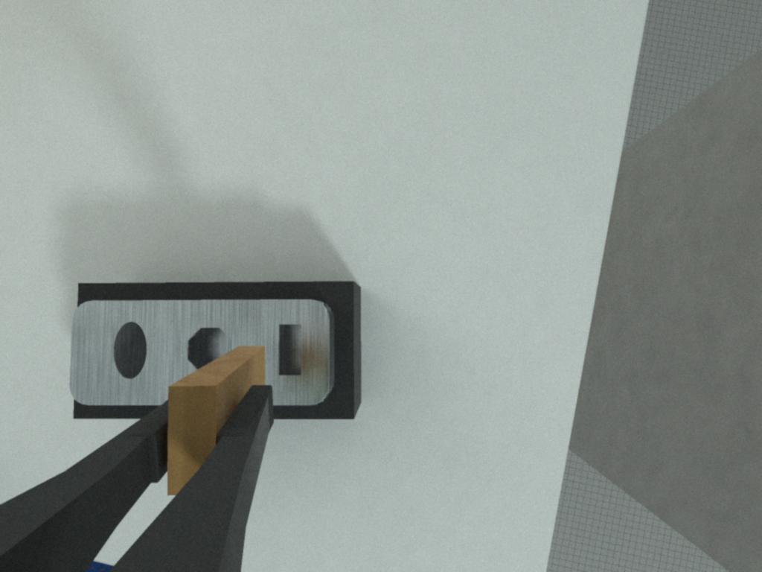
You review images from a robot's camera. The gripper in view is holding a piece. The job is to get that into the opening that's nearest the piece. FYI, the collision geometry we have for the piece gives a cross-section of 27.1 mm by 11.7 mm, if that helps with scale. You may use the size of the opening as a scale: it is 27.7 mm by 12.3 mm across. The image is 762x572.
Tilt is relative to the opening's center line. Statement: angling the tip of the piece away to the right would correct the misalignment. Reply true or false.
true
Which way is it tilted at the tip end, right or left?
left
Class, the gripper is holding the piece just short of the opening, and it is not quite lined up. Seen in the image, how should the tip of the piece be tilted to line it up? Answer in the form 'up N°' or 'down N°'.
down 3°
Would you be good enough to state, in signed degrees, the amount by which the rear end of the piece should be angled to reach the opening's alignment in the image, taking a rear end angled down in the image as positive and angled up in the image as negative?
-3°
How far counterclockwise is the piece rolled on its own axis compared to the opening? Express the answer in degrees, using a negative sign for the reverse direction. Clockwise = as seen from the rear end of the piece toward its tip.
0
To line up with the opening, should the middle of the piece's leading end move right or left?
right
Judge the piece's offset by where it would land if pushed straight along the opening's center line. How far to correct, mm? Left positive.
-8 mm
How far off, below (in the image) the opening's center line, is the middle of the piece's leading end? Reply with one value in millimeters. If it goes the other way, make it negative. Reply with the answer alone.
9
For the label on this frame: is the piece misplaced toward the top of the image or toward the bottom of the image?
Bottom
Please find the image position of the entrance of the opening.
(289, 349)
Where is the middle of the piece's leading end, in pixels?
(251, 375)
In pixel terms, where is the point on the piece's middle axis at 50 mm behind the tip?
(229, 399)
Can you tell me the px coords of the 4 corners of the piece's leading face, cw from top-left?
(238, 346), (264, 345), (264, 405), (238, 406)
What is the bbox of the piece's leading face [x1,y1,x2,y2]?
[238, 345, 264, 406]
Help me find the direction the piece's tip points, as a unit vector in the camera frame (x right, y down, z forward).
[-0.12, 0.02, 0.99]
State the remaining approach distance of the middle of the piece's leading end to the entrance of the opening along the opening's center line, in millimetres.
Unclear from nearly end-on: about 20 to 48 mm. A look from the side would settle it.
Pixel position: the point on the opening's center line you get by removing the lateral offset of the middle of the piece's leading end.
(269, 355)
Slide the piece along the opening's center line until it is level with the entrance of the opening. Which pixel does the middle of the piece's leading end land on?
(275, 366)
